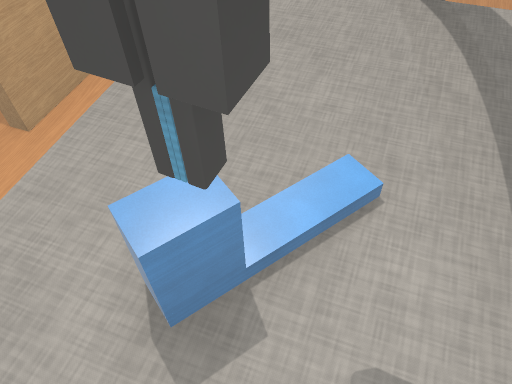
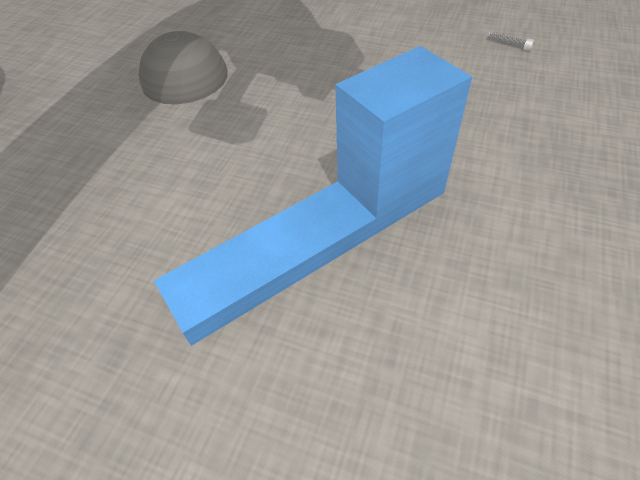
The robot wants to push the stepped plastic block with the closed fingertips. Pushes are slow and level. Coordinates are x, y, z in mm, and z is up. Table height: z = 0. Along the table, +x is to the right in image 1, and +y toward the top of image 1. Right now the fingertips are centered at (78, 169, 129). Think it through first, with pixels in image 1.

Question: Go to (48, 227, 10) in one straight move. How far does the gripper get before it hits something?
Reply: Path of the gripper's tip: (192, 166) to (179, 233)
Height above the table: 129 mm to 10 mm
After 67 mm, a finger hits the stepped plastic block at (193, 203).
Answer: About 67 mm
